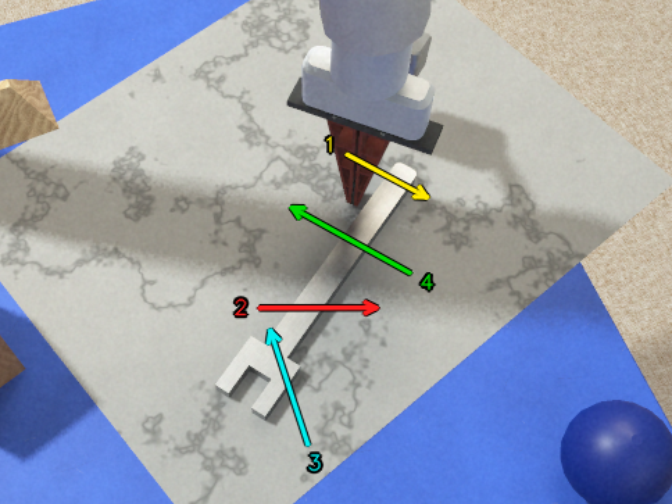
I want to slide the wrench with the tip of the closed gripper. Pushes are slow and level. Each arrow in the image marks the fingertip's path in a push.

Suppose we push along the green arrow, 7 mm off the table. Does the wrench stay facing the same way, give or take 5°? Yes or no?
No
